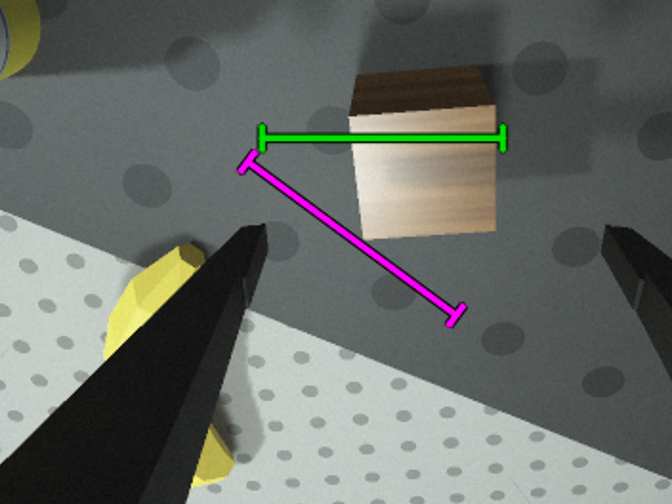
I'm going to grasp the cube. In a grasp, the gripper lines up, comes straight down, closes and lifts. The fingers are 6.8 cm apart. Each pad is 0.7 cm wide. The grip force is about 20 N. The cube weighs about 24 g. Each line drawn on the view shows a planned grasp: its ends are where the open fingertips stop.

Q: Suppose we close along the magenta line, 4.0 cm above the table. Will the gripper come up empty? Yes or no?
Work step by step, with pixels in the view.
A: Open fingertips: (247, 161) and (456, 315)
Way in: clear.
Between the pads: nothing. They close 0.6 cm short of it.
Answer: Yes
